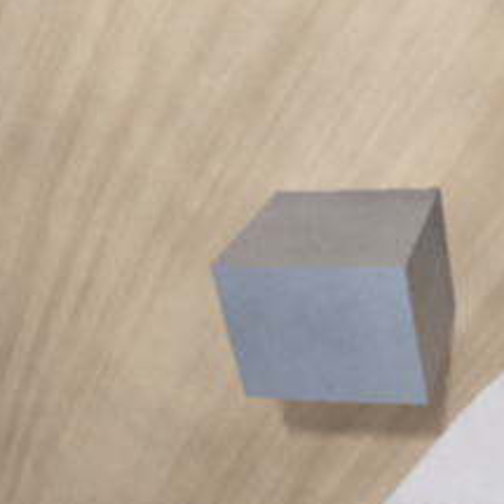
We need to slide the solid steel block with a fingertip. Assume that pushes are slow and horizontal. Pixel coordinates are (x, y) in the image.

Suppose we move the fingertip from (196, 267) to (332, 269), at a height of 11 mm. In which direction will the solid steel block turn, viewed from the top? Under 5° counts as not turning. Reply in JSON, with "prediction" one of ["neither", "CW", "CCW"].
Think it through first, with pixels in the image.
In the image, it goes mostly right.
The center of mass is at (343, 290). Projected to the push's height, it's at (355, 269).
The push's line passes through the center of mass.
Pushing right, through the center of mass, slides it with almost no turn.
Answer: {"prediction": "neither"}
